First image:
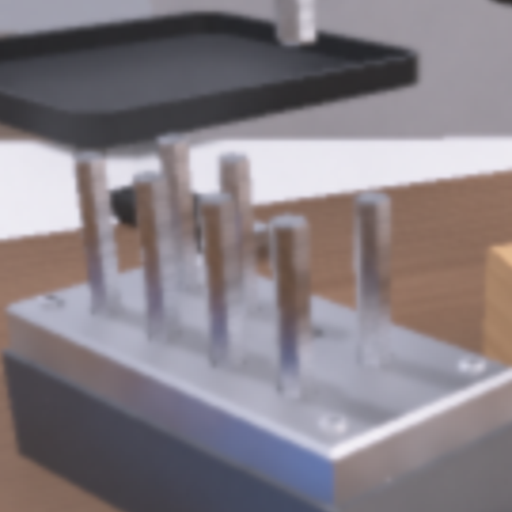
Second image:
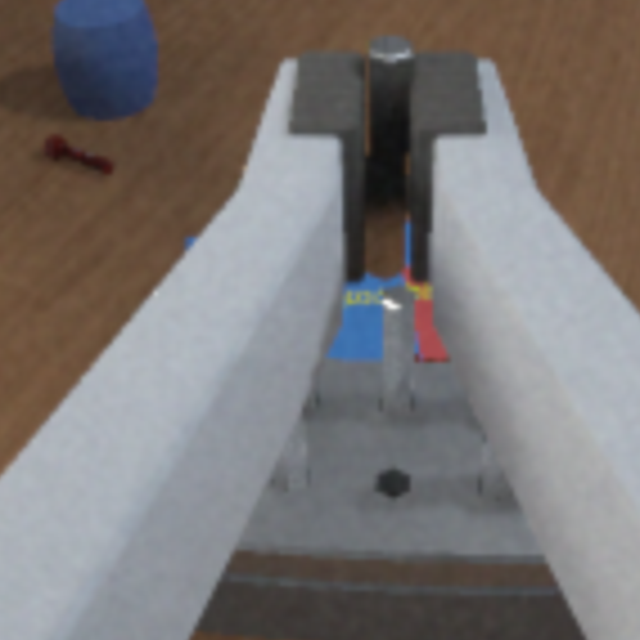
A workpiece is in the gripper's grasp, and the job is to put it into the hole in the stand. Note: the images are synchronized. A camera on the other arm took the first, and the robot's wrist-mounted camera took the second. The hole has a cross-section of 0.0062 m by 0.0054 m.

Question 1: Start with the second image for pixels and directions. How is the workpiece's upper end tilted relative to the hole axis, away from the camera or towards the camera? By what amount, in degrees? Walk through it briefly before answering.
If it were straight, the workpiece would be seen about 47° from end-on
It's seen about 48° from end-on
Its upper end leans 48 - 47 = 1° away from the camera, so its tip points towards the camera
So: 1° away

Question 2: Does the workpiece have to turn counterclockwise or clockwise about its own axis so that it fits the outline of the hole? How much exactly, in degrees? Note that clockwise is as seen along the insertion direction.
Hard to tell from this view: somewhere between 26° clockwise and 9° counterclockwise. I'd look again from closer, or from another side.

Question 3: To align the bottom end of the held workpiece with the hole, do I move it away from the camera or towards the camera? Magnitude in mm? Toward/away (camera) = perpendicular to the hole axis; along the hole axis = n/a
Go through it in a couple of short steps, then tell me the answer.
The second image: tip at [384, 267], hole at [393, 483]
The first image: tip at [295, 40], hole at [306, 333]
Let g be the gap along the axis, d the offset away from the second image's camera, and s the offset to the right in the second image
s ≈ -1.2 mm
In the second image it looks 26.8 mm out along the axis: 0.58 g + 0.82 d + 0.01 s = 26.8
In the first image it looks 41.2 mm out along the axis: 0.93 g - 0.26 d + 0.26 s = 41.2
Solving: g = 44.9 mm, d = 0.9 mm
So: 0.9 mm towards

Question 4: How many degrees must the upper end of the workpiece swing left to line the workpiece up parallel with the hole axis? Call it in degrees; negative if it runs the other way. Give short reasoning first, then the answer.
Tip at [384, 267]
30 mm back along its center line: [389, 61]
If it were straight, that would be at [384, 62]
The difference has a component of 5.6 px right
At about 9.33 px/mm, that's 5.6 / 9.33 = 0.6 mm
Its upper end leans asin(0.6 / 30) = 1° that way, so its tip points left
So: 1
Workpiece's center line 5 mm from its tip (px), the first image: [293, 3]
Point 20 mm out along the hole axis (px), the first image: [301, 210]
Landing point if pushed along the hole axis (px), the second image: [385, 477]
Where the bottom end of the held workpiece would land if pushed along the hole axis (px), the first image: [307, 336]
